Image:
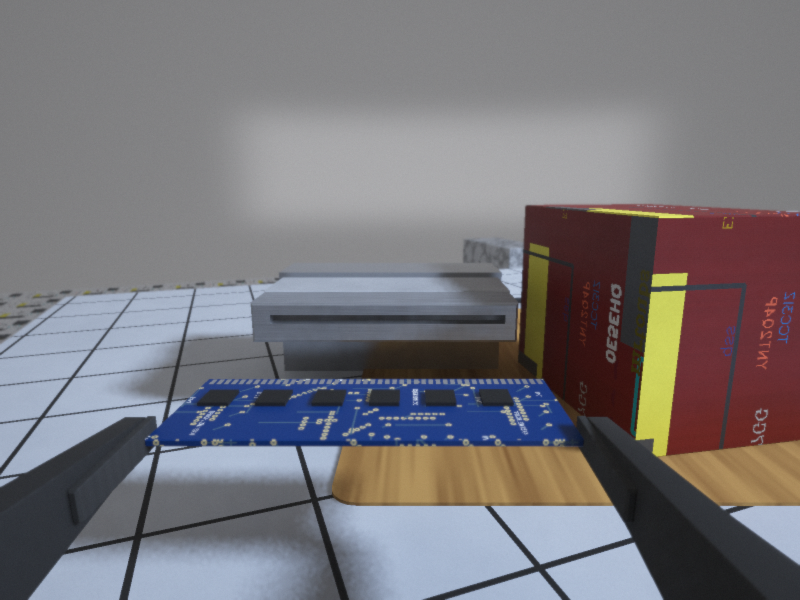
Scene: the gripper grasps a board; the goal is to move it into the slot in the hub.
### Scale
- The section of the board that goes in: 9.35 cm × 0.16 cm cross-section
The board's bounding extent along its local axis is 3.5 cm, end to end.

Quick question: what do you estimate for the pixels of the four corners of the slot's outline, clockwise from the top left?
(270, 315), (504, 315), (503, 323), (271, 323)
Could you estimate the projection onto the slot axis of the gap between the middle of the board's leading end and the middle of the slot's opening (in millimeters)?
65.4
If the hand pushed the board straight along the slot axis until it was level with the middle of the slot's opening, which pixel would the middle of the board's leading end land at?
(387, 321)
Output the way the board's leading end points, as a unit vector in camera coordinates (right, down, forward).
[0.00, -0.22, 0.98]
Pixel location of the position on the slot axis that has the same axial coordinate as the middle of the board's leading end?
(376, 378)
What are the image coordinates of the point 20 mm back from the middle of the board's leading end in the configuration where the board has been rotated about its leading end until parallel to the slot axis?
(370, 412)
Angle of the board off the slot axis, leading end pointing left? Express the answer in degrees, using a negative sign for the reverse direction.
0
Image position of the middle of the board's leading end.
(376, 381)
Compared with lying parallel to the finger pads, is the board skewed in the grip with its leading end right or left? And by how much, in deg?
0°
